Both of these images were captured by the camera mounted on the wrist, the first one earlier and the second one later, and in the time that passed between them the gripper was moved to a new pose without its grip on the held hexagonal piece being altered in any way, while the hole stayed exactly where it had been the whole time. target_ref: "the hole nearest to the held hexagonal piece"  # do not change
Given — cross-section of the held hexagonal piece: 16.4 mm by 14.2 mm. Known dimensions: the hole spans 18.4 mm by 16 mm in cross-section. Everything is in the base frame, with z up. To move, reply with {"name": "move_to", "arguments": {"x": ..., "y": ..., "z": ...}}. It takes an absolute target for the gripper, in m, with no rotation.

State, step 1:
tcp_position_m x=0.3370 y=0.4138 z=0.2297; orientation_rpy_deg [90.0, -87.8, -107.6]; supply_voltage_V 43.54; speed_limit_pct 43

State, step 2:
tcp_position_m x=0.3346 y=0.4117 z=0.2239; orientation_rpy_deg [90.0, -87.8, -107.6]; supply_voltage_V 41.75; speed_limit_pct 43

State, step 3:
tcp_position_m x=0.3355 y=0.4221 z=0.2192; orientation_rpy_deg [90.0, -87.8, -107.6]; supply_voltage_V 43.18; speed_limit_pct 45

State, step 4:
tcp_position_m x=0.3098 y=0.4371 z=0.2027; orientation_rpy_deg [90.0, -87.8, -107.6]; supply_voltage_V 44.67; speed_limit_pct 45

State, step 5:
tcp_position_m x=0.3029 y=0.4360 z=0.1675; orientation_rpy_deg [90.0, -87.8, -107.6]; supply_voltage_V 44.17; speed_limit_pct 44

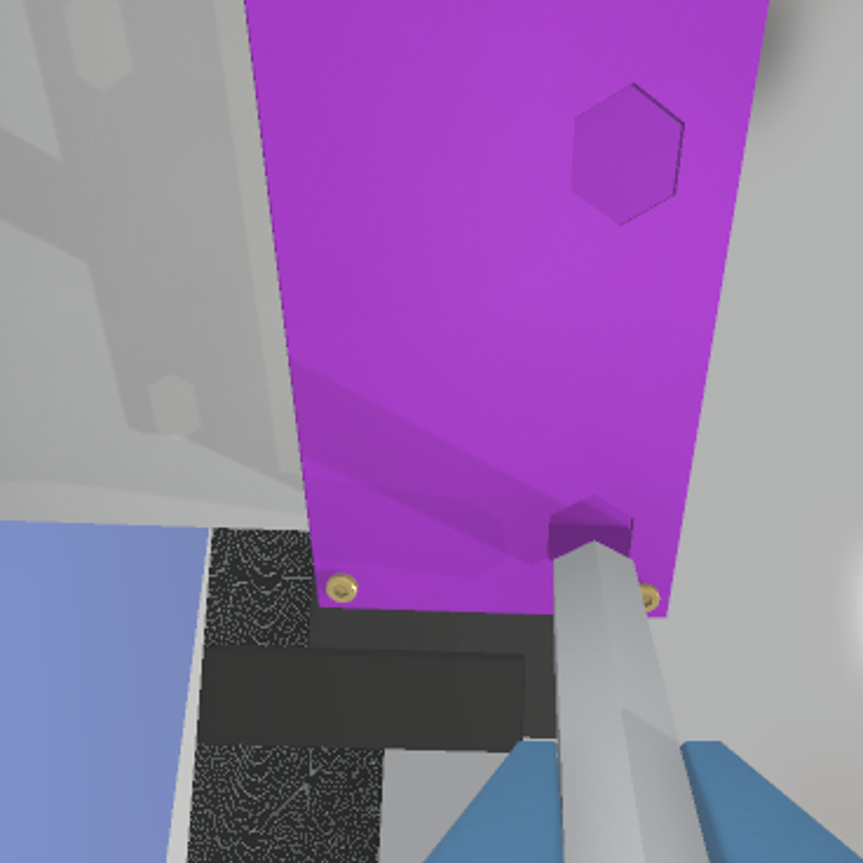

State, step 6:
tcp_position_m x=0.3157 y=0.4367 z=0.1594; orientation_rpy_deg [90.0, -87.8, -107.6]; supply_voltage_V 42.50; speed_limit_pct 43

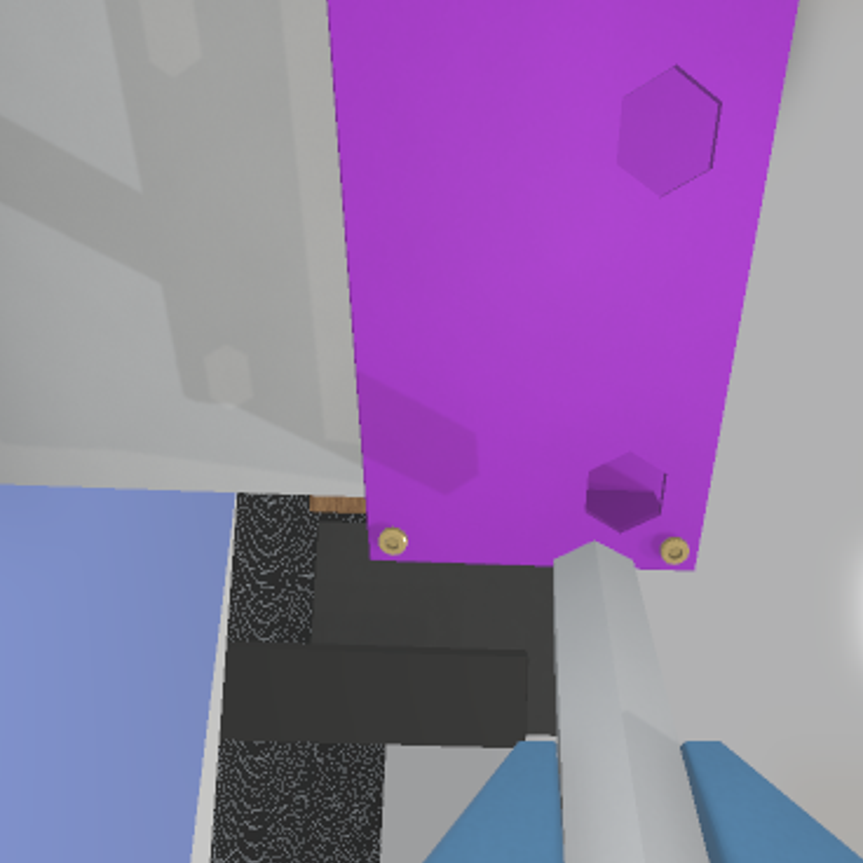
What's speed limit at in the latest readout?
43%
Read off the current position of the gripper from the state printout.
x=0.3157 y=0.4367 z=0.1594
